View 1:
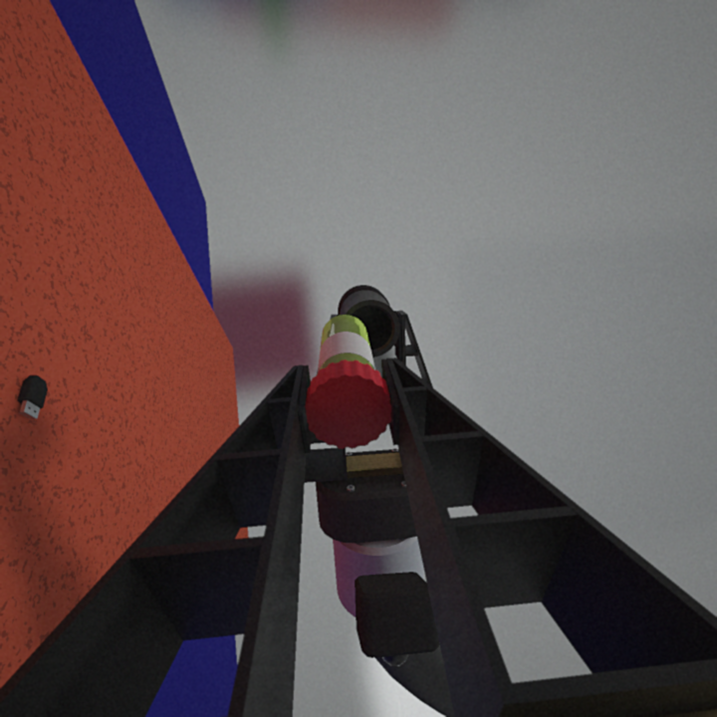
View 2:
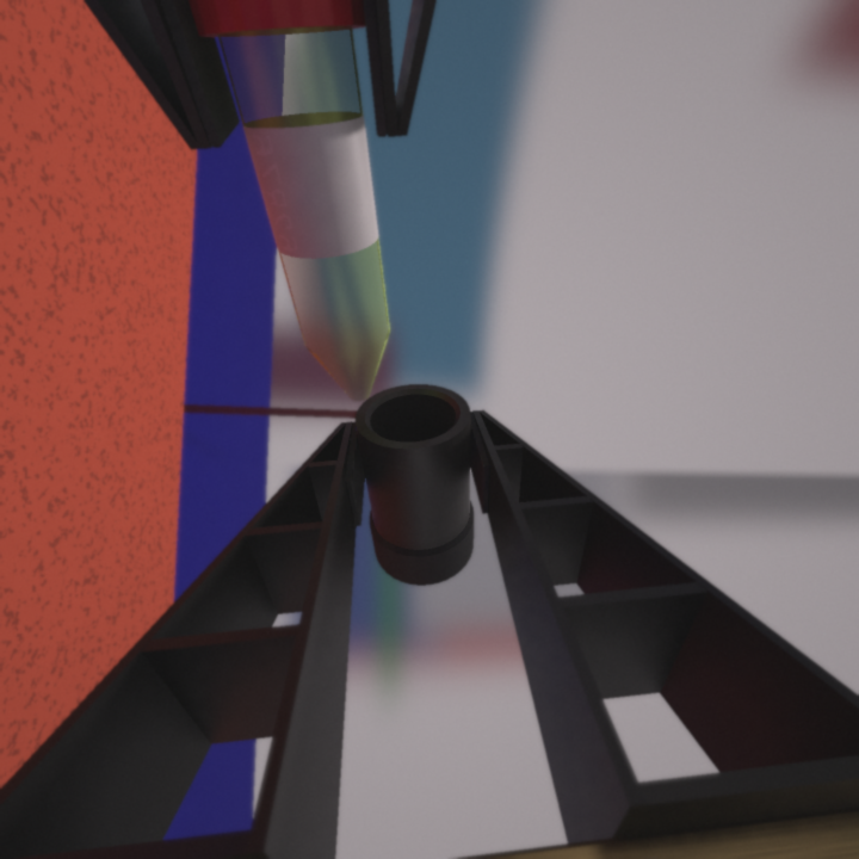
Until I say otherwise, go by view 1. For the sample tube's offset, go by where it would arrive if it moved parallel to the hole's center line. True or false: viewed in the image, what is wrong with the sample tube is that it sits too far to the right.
False
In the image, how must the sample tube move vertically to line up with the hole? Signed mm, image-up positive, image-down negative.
-4.7 mm
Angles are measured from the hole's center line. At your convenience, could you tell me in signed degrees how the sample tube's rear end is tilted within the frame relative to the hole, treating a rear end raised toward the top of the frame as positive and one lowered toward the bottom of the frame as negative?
-6°
